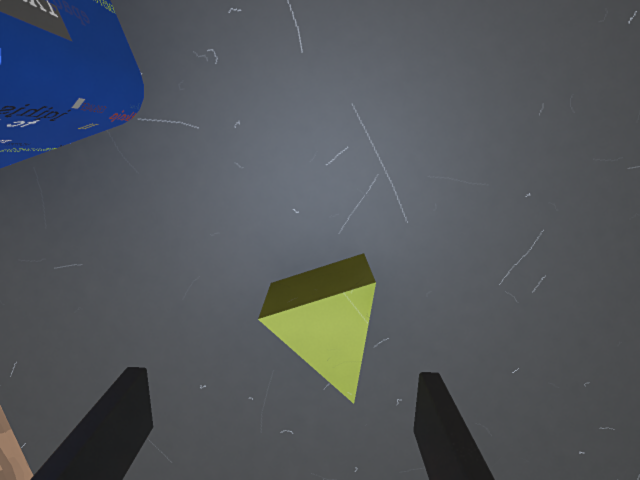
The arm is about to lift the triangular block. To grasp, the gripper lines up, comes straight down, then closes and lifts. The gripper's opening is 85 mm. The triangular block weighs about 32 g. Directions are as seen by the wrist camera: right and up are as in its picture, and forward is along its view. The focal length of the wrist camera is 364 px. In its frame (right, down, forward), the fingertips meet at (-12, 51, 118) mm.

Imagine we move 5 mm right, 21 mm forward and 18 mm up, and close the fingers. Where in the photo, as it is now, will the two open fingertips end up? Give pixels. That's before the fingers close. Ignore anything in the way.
(191, 325) and (413, 329)

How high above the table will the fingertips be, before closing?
29 mm

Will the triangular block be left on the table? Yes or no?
No

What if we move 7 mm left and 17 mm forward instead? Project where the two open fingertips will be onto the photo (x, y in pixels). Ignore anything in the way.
(154, 376) and (383, 379)

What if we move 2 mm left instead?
(146, 395) and (408, 399)
